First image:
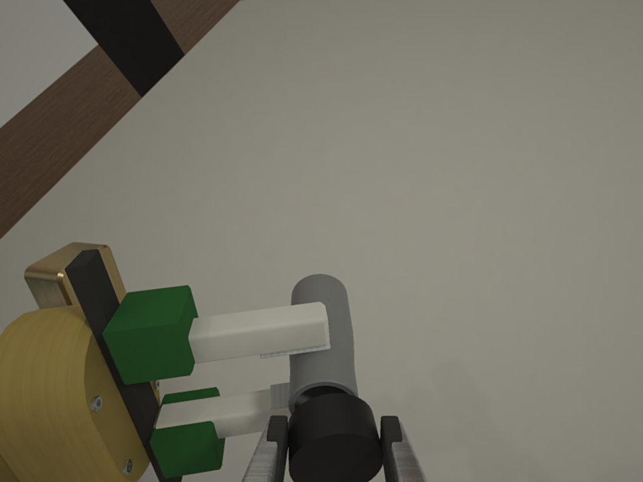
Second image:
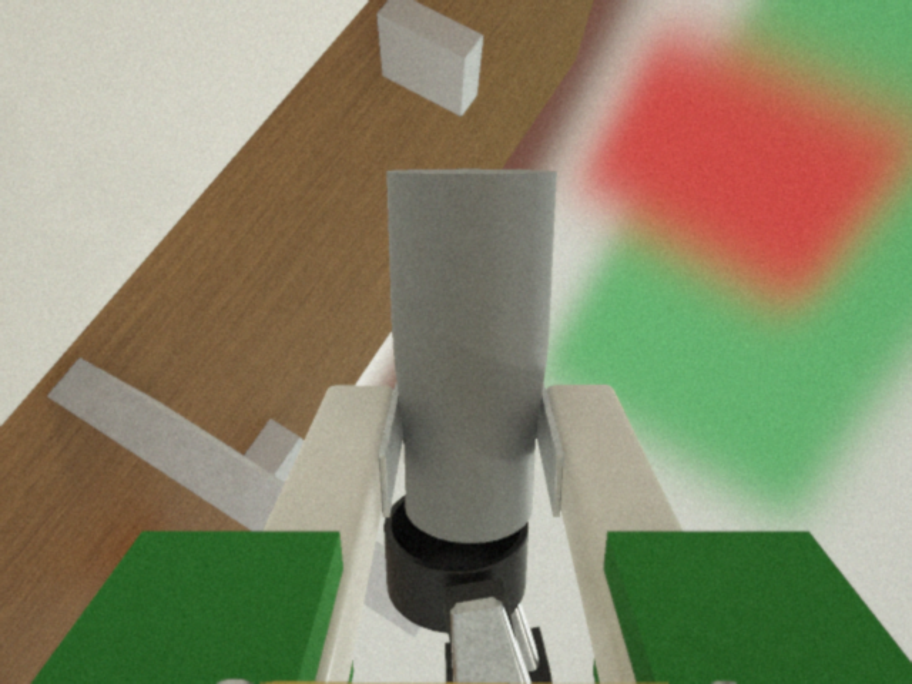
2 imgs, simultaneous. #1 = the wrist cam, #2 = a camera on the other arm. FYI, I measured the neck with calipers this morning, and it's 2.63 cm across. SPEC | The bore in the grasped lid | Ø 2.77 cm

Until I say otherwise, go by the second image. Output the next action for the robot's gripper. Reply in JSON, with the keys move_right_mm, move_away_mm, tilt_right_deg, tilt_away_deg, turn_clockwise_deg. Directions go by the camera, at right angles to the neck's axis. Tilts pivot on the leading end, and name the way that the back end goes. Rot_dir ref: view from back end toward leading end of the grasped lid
{"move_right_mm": 2.7, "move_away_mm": -2.2, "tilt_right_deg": 0, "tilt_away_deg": -4, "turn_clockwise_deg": 0}

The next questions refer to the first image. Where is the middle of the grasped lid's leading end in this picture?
(331, 423)

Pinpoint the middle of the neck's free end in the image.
(323, 406)

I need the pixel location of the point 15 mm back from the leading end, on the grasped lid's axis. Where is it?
(336, 464)

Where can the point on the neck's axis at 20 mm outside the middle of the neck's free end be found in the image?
(326, 459)

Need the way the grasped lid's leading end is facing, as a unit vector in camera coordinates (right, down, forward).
[-0.11, -0.45, 0.89]

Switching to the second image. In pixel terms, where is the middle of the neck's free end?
(469, 506)

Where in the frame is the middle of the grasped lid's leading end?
(456, 521)

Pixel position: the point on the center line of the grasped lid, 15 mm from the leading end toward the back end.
(456, 577)

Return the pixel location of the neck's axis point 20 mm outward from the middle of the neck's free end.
(468, 586)

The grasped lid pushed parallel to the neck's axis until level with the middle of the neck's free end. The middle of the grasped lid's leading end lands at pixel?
(456, 500)

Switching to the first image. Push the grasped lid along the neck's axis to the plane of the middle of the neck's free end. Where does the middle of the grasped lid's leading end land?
(330, 410)

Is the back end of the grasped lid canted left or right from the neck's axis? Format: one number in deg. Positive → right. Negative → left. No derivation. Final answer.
4

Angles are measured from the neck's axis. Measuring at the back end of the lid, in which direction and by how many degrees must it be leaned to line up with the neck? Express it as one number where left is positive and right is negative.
+4°

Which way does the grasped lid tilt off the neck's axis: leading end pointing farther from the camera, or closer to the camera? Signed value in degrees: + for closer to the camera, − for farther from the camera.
0

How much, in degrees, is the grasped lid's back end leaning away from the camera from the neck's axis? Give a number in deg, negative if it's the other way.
0
